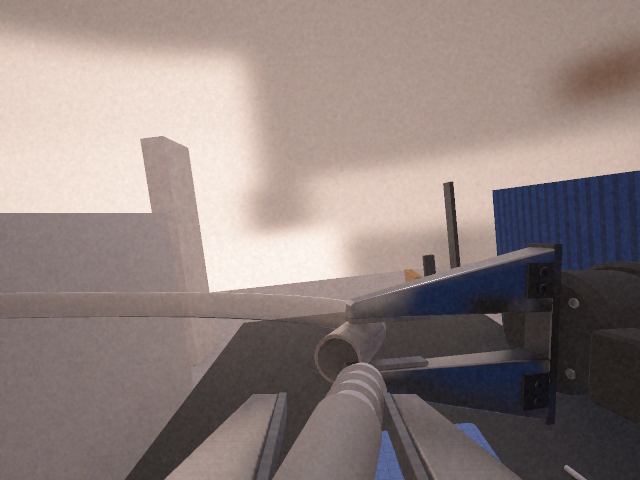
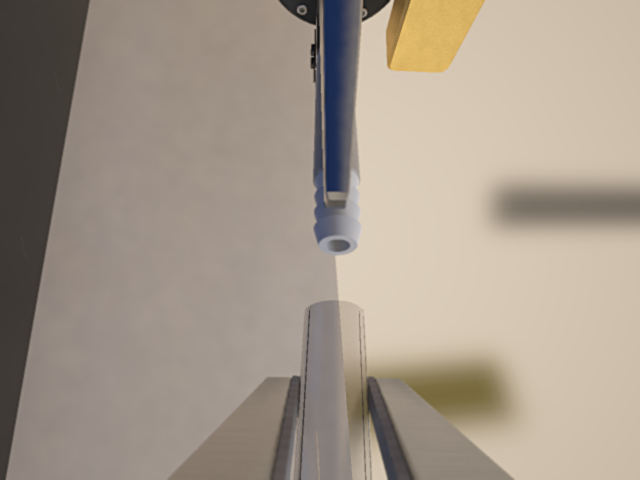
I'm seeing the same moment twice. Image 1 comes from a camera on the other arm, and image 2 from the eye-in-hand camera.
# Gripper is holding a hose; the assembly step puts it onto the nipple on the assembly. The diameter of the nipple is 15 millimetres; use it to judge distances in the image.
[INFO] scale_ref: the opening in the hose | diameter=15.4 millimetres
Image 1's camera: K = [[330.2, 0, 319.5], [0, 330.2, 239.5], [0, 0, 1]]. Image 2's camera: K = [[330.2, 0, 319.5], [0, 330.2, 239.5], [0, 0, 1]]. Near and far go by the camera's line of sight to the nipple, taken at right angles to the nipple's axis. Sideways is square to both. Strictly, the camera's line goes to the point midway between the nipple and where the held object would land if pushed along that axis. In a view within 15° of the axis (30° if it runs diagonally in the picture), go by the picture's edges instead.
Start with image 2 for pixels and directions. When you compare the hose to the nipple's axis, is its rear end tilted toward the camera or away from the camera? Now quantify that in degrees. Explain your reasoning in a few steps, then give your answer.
If it were straight, the hose would be seen about 71° from end-on
It's seen about 66° from end-on
Its rear end leans 71 - 66 = 5° toward the camera, so its leading end points away from the camera
So: 5 degrees toward
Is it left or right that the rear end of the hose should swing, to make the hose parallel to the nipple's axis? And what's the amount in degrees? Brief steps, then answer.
Leading end at (334, 313)
30 mm back along its center line: (333, 425)
If it were straight, that would be at (335, 426)
The difference has a component of 2.3 px left
At about 3.96 px/mm, that's 2.3 / 3.96 = 0.6 mm
Its rear end leans asin(0.6 / 30) = 1° that way, so its leading end points right
So: 1 degree right
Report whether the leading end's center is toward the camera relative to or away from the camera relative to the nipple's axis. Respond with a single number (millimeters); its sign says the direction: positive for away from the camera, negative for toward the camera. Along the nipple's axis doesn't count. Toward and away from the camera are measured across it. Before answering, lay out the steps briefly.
Image 2: leading end at (334, 313), nipple at (337, 245)
Image 1: leading end at (337, 359), nipple at (363, 382)
Let g be the gap along the axis, d the offset away from image 2's camera, and s the offset to the right in image 2
s ≈ -1.4 mm
In image 2 it looks 20.4 mm out along the axis: 0.86 g + 0.51 d = 20.4
In image 1 it looks -11.1 mm across the axis (right is positive): -0.97 d - 0.26 s = -11.1
Solving: g = 16.7 mm, d = 11.8 mm
So: 11.8
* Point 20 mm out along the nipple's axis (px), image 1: (372, 359)
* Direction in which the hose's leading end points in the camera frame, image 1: [-0.36, -0.03, -0.93]
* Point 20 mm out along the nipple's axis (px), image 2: (339, 310)
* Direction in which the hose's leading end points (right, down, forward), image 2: [0.03, -0.80, 0.60]
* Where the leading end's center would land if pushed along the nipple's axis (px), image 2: (333, 264)
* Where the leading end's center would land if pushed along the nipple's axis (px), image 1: (325, 378)
